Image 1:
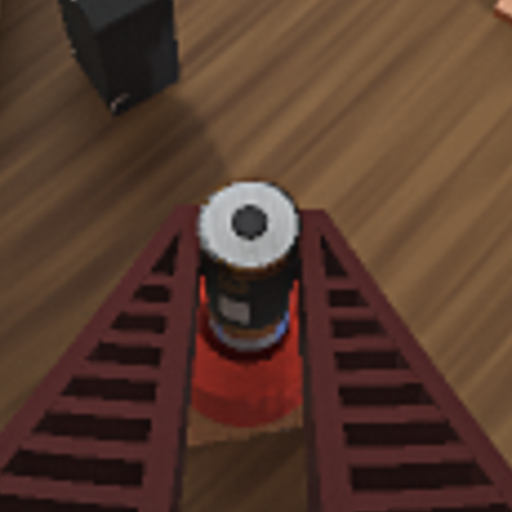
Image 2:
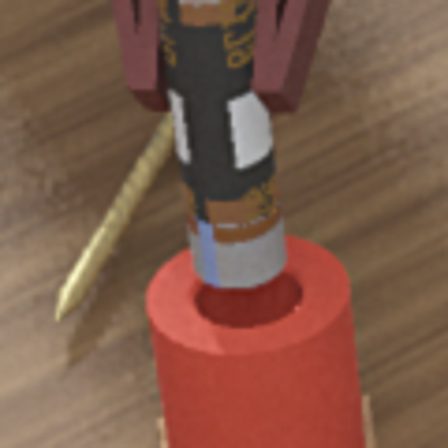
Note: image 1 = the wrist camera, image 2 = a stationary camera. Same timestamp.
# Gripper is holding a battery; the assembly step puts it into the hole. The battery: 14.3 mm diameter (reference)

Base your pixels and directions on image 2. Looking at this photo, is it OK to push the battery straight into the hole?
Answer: Yes. It's lined up and straight, so slide it straight in.
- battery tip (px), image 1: (248, 314)
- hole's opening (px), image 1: (244, 320)
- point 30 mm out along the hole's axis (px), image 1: (245, 275)
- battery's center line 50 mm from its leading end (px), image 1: (249, 223)
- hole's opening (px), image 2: (247, 292)
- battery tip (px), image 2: (240, 262)
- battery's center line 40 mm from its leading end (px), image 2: (210, 33)
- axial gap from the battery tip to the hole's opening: 5.6 mm
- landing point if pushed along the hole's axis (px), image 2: (243, 292)
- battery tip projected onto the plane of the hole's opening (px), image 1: (248, 321)
